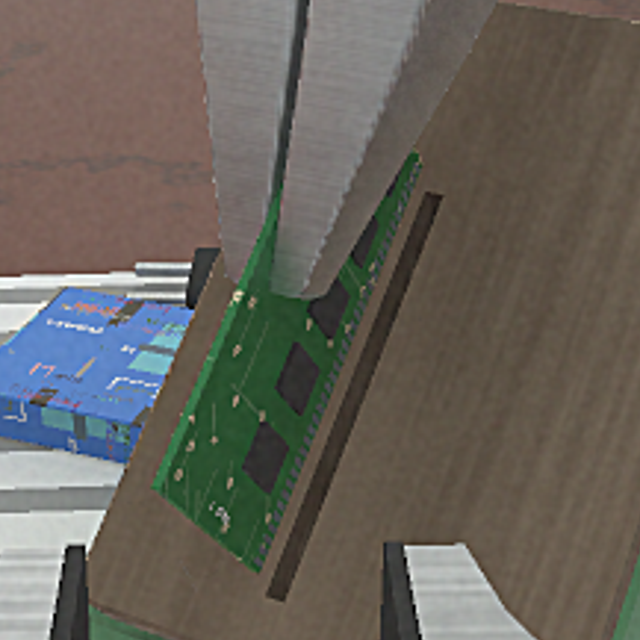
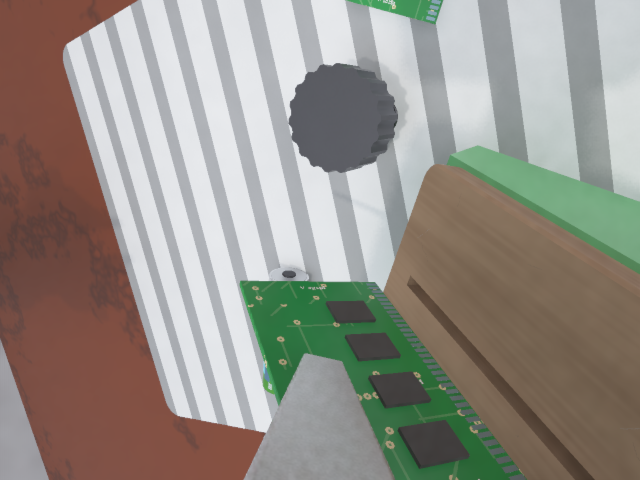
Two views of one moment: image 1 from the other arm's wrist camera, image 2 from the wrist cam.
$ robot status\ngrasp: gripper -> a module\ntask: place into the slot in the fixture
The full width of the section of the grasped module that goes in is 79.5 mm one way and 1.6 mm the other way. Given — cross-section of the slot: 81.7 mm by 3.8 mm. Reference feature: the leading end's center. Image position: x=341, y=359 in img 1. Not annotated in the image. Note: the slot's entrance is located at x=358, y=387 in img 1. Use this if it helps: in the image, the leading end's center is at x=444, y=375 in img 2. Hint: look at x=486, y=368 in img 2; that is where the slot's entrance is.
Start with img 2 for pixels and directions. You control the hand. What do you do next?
It's lined up and straight, so push it straight in.
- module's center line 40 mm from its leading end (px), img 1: x=265, y=256
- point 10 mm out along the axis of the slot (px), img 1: x=342, y=366
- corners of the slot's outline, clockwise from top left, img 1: x=425, y=191, x=443, y=195, x=284, y=602, x=265, y=596
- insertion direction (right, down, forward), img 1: [0.33, 0.43, 0.84]
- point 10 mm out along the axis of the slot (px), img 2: x=455, y=371
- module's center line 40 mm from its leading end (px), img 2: x=290, y=391
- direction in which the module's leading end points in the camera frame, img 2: [0.90, 0.05, 0.43]
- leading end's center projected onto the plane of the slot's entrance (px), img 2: x=485, y=370
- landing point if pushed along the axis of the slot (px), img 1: x=362, y=387
